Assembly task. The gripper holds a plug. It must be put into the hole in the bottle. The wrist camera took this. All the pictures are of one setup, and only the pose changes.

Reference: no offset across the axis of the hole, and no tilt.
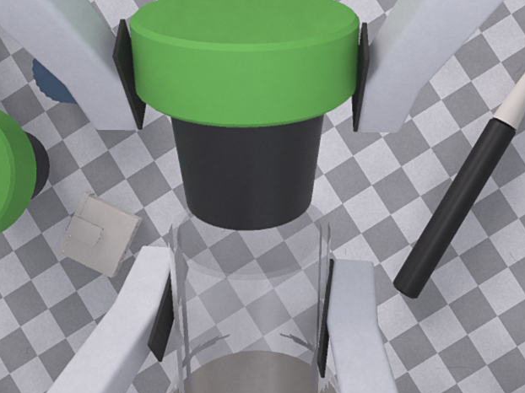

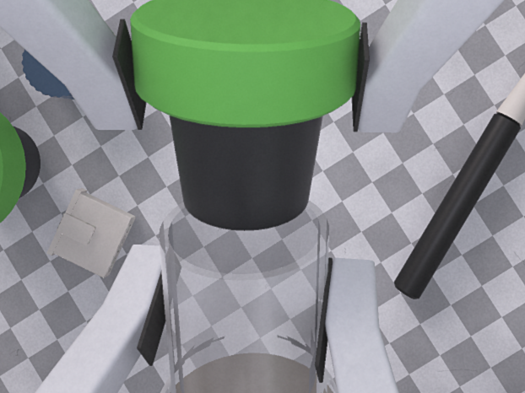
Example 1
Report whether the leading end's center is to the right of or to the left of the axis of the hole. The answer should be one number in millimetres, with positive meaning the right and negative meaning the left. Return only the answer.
0
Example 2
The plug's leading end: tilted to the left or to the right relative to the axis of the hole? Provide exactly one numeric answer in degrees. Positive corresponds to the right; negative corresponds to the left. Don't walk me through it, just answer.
-1.2
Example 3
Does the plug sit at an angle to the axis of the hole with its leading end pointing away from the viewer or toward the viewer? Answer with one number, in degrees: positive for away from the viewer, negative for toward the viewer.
0.1
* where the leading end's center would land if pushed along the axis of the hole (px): (246, 213)

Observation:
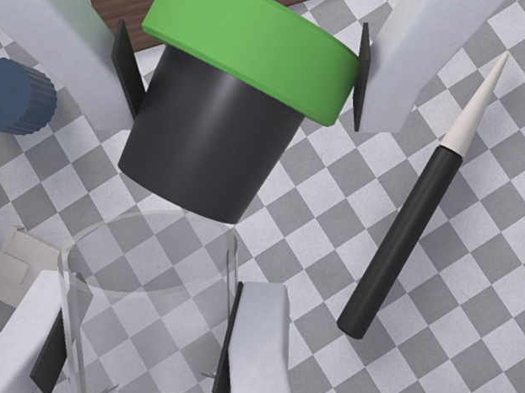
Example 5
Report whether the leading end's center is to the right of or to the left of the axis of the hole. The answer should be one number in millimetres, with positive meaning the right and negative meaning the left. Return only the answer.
7
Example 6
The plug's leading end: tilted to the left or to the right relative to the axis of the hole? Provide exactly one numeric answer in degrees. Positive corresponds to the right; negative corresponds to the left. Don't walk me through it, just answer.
-30.0
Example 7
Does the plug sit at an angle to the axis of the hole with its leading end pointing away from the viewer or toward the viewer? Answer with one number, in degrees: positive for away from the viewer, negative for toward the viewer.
-12.2
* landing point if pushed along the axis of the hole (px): (181, 241)

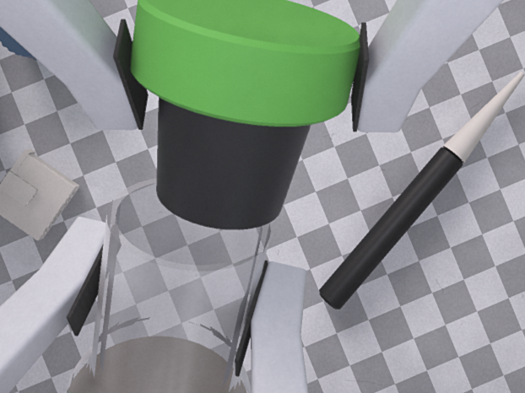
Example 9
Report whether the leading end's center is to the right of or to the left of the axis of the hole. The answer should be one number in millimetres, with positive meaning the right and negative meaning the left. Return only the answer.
6
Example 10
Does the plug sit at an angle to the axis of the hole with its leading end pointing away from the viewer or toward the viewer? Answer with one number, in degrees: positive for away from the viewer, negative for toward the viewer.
-3.2
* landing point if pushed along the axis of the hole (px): (214, 226)

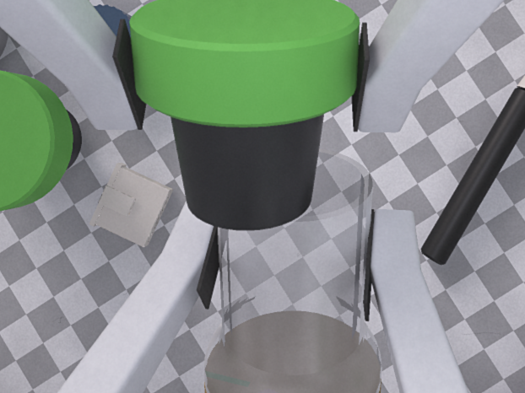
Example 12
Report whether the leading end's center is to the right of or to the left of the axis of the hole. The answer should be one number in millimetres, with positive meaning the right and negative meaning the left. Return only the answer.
-10
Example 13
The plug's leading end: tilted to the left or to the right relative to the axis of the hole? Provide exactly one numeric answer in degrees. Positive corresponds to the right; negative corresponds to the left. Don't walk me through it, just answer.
-0.3
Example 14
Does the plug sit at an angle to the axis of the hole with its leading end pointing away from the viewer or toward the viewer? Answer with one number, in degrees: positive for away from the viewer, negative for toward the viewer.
0.5
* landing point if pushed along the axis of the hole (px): (249, 197)

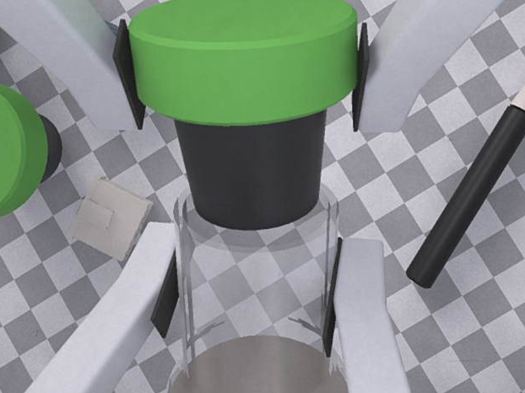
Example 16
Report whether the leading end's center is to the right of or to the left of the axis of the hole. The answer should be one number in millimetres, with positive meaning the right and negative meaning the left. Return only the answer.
0
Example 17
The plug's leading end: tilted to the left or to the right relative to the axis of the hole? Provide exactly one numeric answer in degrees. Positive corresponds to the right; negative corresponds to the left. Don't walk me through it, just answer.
2.9
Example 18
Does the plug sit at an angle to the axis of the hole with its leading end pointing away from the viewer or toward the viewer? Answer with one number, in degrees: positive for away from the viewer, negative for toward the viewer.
-0.3
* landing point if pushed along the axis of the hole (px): (257, 204)

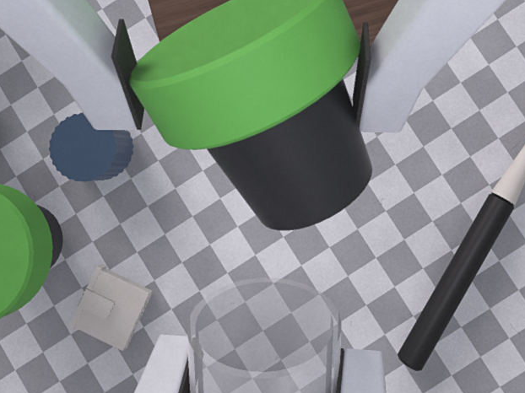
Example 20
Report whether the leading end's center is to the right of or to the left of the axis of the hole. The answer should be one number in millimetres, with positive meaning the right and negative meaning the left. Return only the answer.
11
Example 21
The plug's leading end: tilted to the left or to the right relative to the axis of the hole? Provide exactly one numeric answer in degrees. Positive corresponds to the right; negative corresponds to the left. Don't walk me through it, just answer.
25.5
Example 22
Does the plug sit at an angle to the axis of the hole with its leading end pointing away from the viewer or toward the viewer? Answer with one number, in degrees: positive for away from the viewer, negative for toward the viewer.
4.0
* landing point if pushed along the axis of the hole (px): (311, 319)

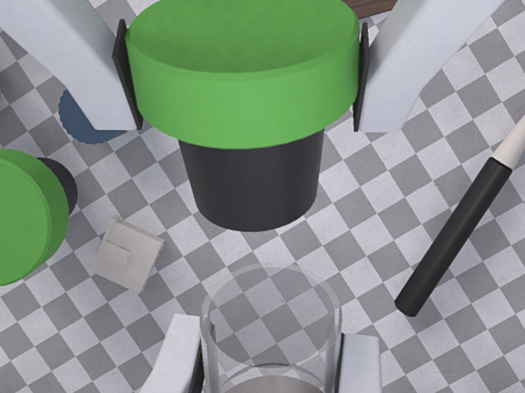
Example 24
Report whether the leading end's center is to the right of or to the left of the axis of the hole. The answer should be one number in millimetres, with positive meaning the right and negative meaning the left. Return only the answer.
-3
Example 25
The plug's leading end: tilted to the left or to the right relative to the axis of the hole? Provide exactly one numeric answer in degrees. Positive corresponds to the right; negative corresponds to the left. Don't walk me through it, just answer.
2.2
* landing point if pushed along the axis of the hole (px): (259, 310)
